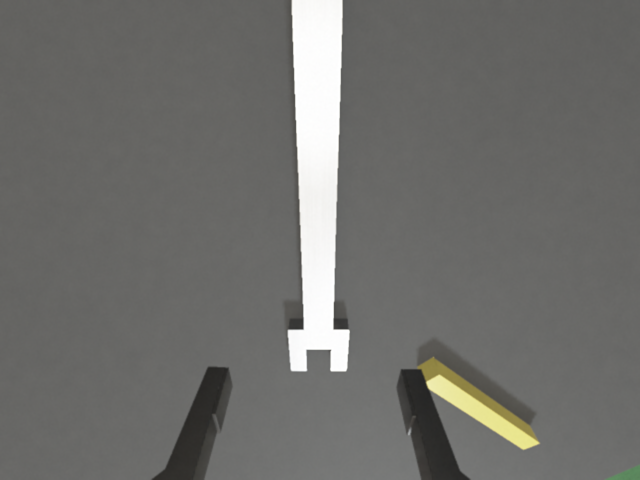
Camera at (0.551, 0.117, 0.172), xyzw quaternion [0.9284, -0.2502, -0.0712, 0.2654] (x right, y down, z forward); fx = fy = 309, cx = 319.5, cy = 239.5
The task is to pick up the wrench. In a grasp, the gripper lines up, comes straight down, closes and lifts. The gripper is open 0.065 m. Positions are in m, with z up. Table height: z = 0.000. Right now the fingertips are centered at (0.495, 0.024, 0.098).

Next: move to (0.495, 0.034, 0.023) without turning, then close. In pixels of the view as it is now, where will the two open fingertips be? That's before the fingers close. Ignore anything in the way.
(252, 249) and (364, 250)

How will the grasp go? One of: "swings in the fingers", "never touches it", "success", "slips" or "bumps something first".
never touches it

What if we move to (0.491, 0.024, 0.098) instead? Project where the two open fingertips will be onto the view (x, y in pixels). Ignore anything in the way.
(222, 379) and (388, 381)

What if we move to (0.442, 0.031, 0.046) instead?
(171, 315) and (286, 316)

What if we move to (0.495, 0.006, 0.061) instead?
(270, 329) and (395, 331)
